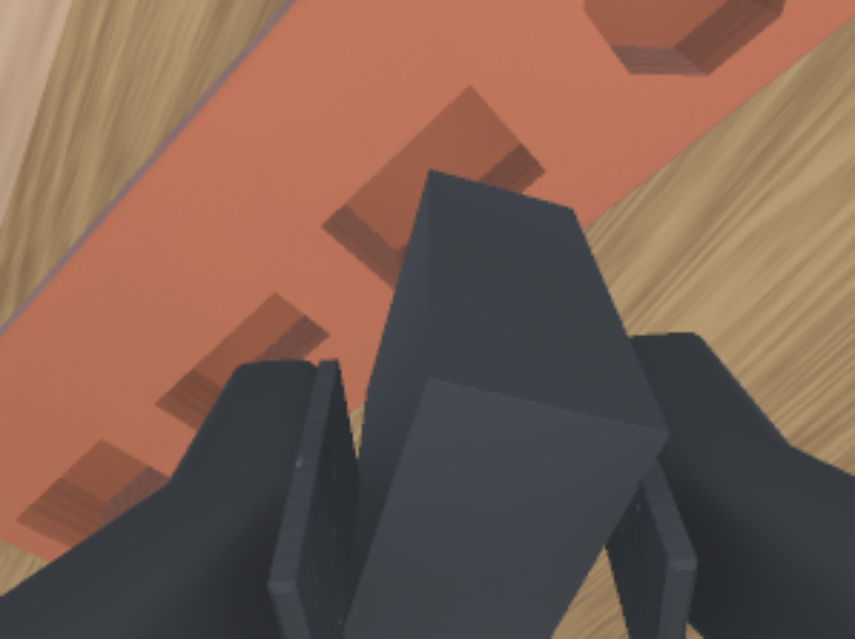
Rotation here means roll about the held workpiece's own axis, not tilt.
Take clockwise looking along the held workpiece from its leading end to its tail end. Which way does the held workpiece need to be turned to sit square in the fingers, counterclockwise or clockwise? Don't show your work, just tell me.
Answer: clockwise
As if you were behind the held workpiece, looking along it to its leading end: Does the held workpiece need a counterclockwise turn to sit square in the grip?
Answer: yes
